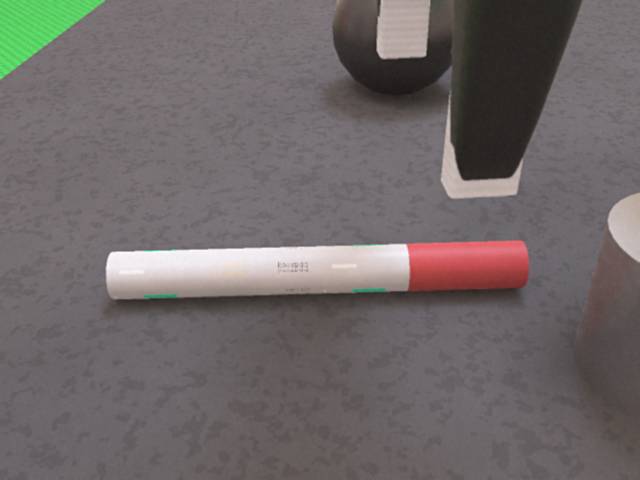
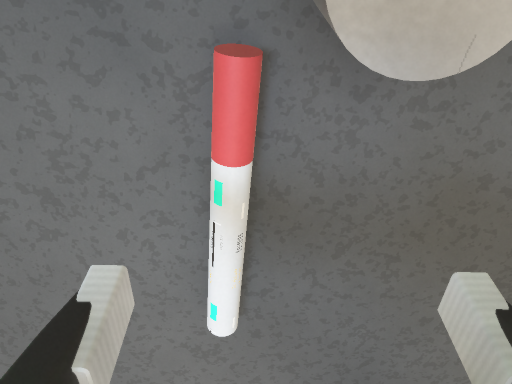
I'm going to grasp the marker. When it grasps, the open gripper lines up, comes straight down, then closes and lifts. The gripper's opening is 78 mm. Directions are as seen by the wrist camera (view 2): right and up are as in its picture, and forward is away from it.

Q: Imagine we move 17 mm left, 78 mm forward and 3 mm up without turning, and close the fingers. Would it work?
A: Yes

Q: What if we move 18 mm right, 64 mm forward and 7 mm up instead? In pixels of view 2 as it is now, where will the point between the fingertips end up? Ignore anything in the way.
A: (319, 234)

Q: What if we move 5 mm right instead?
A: (308, 288)

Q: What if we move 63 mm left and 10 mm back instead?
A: (9, 299)

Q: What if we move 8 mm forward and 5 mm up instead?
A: (286, 263)

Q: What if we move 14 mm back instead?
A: (293, 304)

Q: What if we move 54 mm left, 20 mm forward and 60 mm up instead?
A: (102, 71)

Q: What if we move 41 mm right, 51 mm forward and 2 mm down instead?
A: (387, 261)

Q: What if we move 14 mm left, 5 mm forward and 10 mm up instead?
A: (232, 244)
